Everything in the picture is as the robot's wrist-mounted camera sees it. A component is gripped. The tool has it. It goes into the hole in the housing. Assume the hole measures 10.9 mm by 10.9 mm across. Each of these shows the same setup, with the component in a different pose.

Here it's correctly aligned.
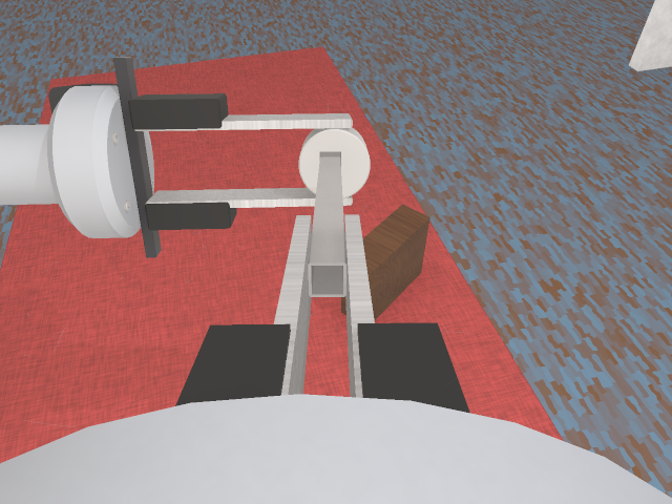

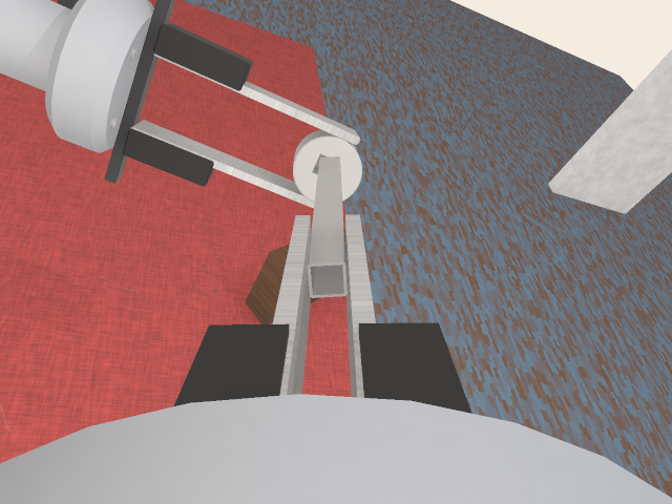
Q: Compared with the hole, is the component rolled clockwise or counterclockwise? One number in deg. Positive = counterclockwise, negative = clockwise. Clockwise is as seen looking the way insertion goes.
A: 27.9

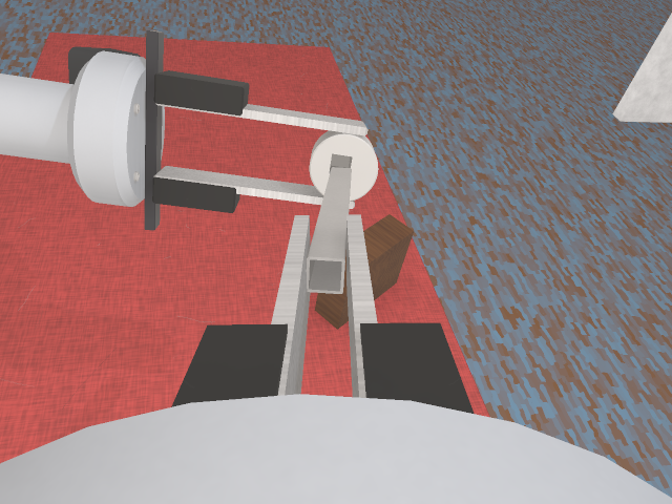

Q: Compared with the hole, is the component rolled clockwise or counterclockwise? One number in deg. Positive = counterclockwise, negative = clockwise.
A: 5.7

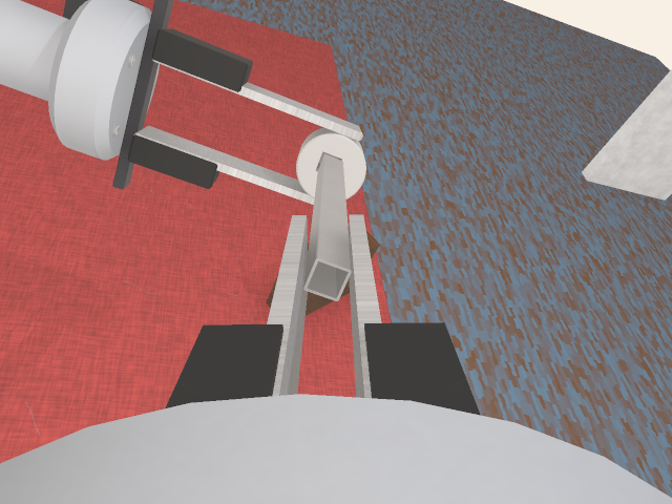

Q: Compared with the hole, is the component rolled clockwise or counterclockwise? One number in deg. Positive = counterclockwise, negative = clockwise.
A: -0.4

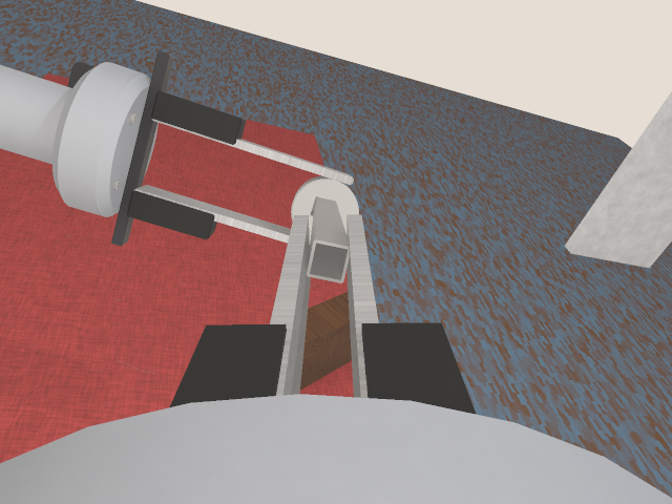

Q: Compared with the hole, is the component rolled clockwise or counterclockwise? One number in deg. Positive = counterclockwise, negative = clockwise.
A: 6.0

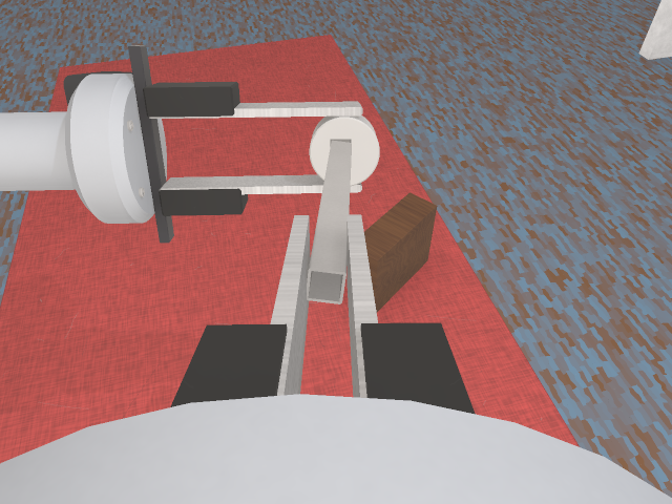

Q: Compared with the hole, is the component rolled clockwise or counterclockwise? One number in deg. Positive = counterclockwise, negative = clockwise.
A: -7.4

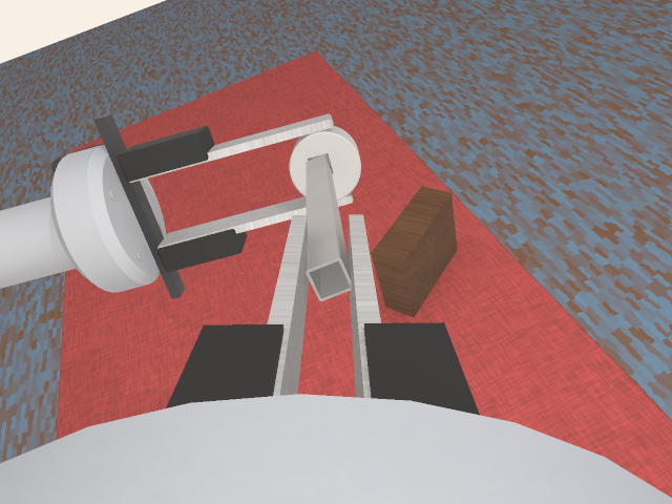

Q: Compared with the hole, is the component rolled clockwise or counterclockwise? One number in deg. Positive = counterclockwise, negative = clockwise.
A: 7.5

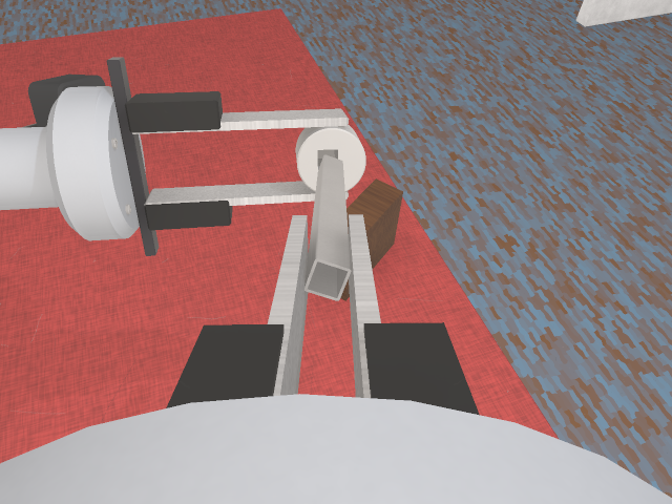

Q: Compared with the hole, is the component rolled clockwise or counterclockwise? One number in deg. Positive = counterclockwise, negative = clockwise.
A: -20.1
